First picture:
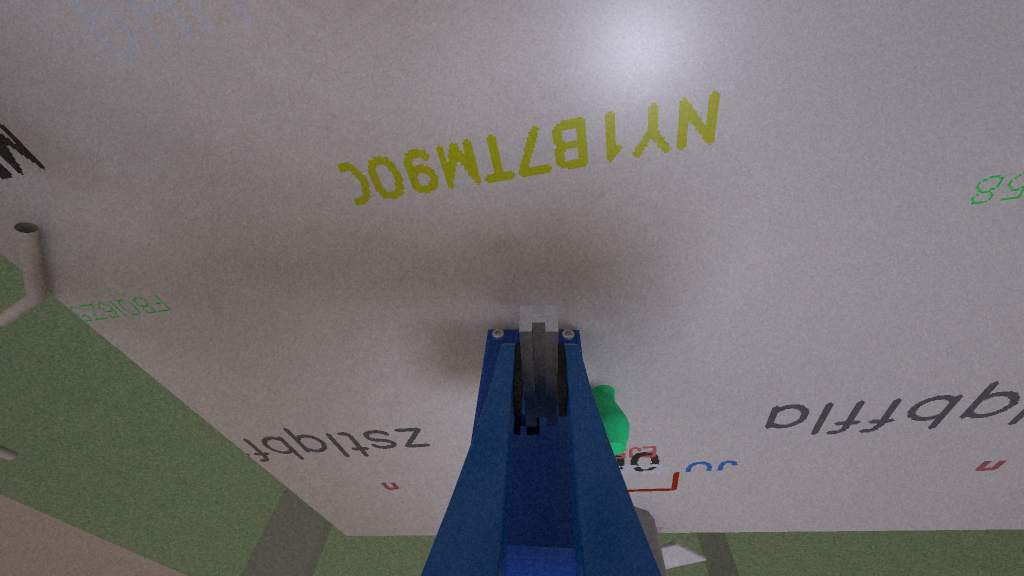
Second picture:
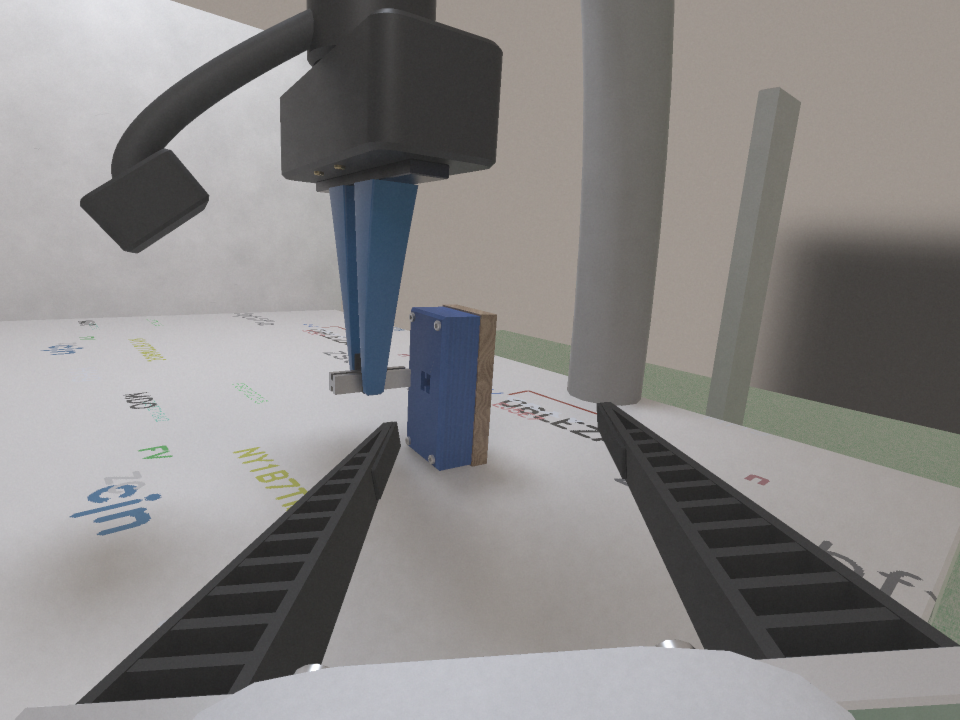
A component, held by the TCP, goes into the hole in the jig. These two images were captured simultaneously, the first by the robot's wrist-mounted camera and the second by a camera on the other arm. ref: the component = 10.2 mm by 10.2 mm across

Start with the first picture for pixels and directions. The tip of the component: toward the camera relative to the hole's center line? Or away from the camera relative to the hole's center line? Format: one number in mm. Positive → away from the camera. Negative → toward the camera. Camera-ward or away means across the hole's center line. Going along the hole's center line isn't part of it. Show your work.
The first picture: leading end at (541, 413), hole at (523, 420)
The second picture: leading end at (406, 376), hole at (425, 382)
Let g be the gap along the axis, d the offset away from the first picture's camera, and s the offset to the right in the first picture
s ≈ 6.4 mm
In the first picture it looks 2.0 mm out along the axis: 0.54 g + 0.84 d - 0.03 s = 2.0
In the second picture it looks 10.5 mm out along the axis: 0.89 g + 0.12 d + 0.43 s = 10.5
Solving: g = 9.1 mm, d = -3.3 mm
So: -3.3
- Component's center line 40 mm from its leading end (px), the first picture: (539, 330)
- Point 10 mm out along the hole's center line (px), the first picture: (522, 404)
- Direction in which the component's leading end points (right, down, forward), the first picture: [0.07, 0.79, 0.61]
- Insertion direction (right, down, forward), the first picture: [0.05, 0.79, 0.61]
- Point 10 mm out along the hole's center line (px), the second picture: (409, 383)
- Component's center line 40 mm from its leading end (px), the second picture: (340, 382)
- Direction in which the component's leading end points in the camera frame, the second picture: [0.83, -0.07, 0.56]
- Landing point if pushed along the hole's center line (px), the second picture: (420, 374)
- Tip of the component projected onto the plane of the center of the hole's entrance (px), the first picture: (541, 427)
